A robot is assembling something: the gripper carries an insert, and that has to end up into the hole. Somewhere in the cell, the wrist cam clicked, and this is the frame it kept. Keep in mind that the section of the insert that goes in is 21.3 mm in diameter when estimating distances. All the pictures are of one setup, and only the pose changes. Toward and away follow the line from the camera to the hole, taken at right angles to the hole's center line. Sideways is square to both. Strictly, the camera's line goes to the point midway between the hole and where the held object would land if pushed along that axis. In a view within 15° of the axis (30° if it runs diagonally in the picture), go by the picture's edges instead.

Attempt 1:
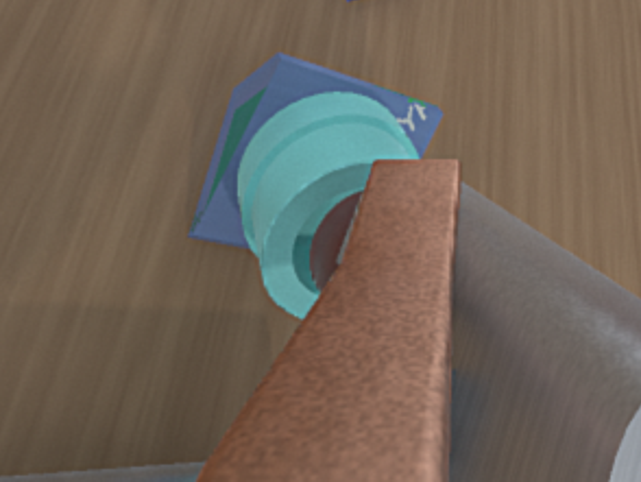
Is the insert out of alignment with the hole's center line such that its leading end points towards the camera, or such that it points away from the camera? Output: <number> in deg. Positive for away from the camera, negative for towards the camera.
13

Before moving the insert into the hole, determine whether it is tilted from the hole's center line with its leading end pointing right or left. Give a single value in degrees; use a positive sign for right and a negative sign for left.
-7

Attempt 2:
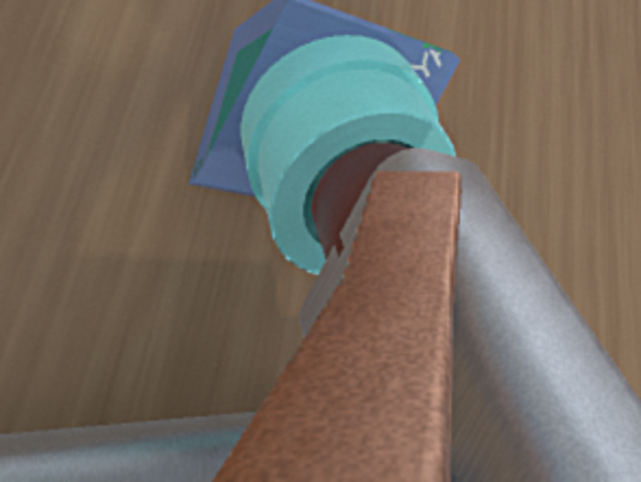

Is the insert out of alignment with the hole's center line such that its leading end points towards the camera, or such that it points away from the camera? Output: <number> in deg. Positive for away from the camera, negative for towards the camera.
0

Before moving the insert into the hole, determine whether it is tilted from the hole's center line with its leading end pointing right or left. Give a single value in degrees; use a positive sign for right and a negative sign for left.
0

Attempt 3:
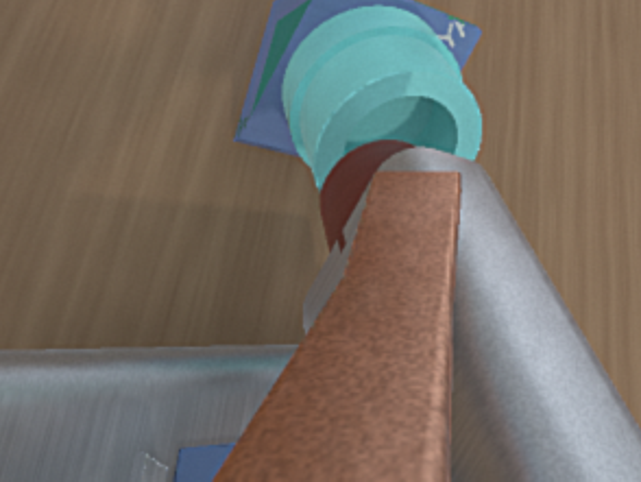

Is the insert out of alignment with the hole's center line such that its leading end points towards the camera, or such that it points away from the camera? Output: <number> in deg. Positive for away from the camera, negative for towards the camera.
0

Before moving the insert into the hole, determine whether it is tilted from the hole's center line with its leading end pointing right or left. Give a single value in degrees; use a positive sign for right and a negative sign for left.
2

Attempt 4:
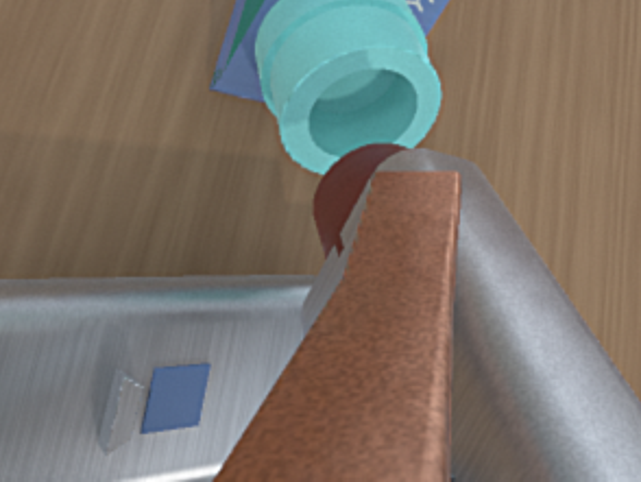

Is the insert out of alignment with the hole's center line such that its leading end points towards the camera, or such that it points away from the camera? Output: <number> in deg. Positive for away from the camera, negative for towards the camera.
8

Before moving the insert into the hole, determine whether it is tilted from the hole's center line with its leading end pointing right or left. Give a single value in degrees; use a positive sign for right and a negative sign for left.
-3

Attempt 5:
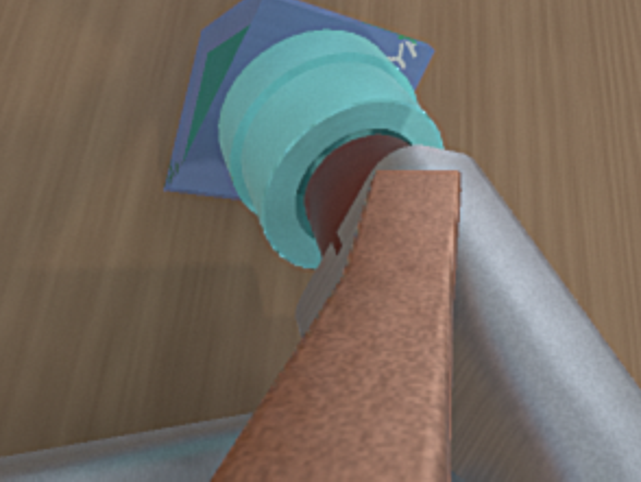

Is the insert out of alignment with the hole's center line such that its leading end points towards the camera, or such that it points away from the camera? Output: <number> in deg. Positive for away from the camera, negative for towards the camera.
-2

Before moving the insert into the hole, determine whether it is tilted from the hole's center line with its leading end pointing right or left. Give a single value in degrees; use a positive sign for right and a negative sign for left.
5

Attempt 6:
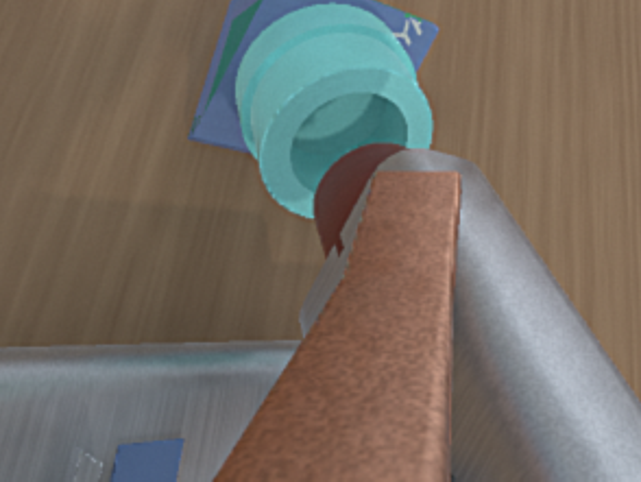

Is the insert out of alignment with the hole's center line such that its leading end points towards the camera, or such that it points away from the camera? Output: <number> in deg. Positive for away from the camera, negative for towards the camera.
0

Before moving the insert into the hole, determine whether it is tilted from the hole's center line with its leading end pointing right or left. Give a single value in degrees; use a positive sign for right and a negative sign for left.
0

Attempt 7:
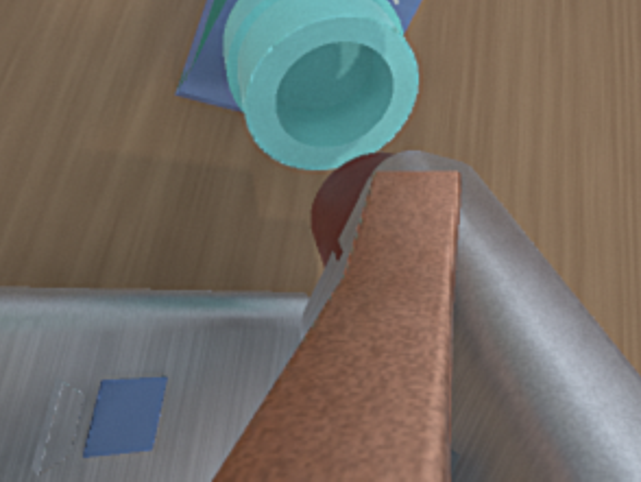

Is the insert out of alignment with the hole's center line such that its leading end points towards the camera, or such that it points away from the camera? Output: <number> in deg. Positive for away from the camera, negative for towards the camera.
4

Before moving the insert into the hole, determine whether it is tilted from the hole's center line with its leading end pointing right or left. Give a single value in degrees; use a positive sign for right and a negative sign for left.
-2
